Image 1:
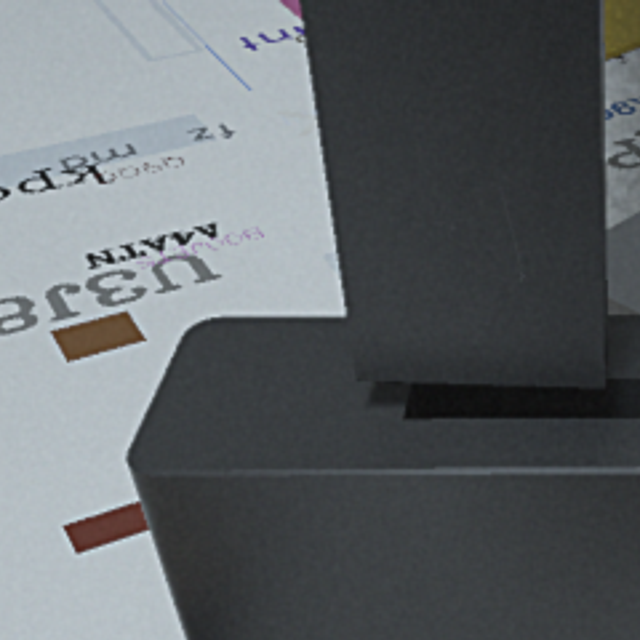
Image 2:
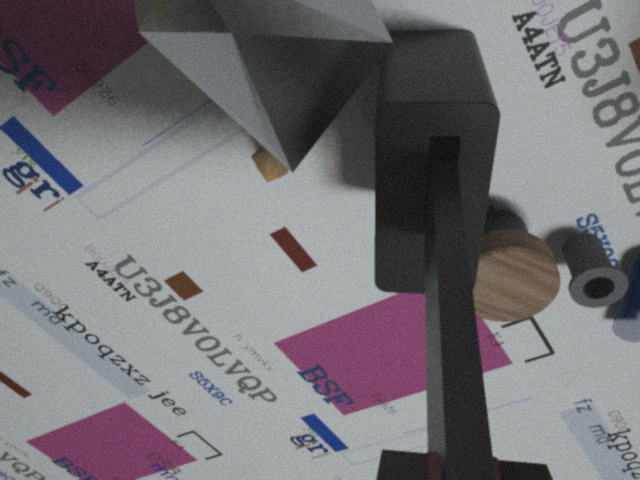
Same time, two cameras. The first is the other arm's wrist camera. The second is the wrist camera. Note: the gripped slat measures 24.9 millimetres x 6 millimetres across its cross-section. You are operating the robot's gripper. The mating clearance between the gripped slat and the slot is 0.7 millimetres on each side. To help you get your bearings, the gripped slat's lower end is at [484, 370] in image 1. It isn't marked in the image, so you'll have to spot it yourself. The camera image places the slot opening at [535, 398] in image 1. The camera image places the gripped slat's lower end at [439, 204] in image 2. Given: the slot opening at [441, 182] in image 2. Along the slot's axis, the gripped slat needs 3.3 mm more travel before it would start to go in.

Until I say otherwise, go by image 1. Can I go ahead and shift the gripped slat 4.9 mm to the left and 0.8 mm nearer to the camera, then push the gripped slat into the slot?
Not yet. That move goes the wrong way. Shift the gripped slat 4.9 mm to the right and 0.8 mm nearer to the camera. Then push it straight in.
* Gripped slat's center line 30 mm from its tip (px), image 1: [460, 71]
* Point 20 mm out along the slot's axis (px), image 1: [519, 217]
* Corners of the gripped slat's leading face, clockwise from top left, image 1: [366, 351], [608, 358], [605, 389], [355, 382]
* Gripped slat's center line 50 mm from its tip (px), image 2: [448, 345]
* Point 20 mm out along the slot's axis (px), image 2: [445, 226]
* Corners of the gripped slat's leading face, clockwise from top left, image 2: [432, 161], [457, 162], [446, 244], [424, 242]
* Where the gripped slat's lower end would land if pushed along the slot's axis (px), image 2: [439, 198]
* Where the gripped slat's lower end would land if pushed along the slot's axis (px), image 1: [487, 397]
